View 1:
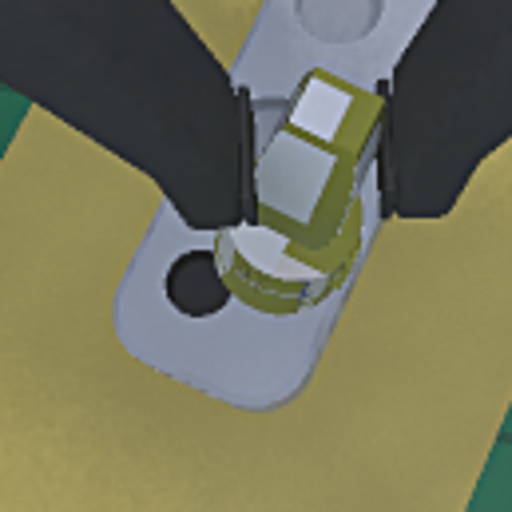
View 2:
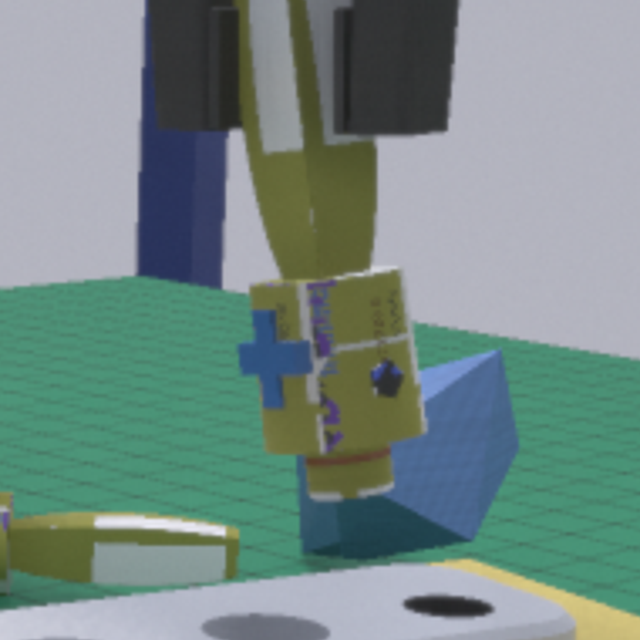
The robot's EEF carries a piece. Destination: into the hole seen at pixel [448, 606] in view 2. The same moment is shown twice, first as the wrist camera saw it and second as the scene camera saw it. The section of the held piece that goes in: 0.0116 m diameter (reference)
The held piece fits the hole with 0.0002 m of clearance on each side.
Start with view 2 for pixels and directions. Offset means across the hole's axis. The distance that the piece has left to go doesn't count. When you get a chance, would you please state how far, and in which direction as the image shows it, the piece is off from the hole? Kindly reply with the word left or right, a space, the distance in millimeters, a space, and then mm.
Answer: left 13.8 mm

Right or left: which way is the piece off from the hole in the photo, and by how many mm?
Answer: Left, 13.8 mm

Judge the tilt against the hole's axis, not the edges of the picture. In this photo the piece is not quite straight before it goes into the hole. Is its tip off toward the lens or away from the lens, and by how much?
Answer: Toward the lens, 4°

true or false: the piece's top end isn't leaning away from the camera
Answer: false

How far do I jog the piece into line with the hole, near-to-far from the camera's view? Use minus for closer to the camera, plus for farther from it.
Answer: -5.9 mm

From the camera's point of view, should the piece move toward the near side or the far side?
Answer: Toward the near side.

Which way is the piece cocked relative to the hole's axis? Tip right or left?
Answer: right
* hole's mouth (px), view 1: (199, 282)
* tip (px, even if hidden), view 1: (276, 259)
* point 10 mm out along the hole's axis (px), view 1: (191, 271)
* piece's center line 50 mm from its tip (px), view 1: (311, 172)
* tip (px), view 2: (351, 492)
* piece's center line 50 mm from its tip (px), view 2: (307, 119)
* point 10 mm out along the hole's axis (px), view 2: (453, 533)
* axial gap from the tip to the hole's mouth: 13.6 mm
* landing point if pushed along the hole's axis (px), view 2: (346, 590)
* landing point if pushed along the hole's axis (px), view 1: (283, 276)
